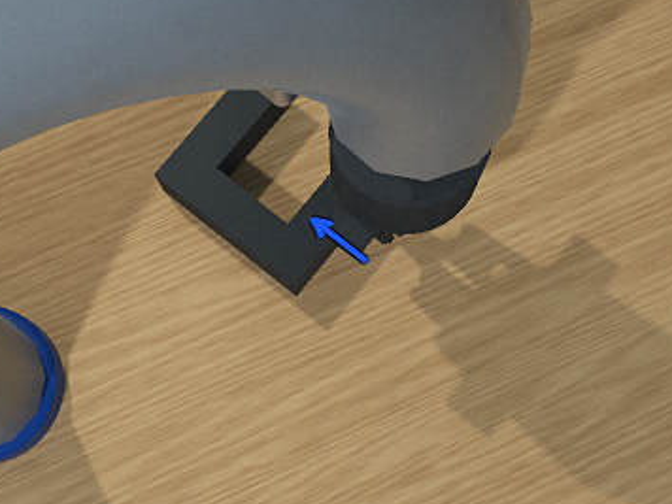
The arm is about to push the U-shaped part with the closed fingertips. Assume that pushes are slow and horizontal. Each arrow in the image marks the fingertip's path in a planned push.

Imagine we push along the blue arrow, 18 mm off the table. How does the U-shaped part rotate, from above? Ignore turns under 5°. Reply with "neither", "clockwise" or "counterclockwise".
neither
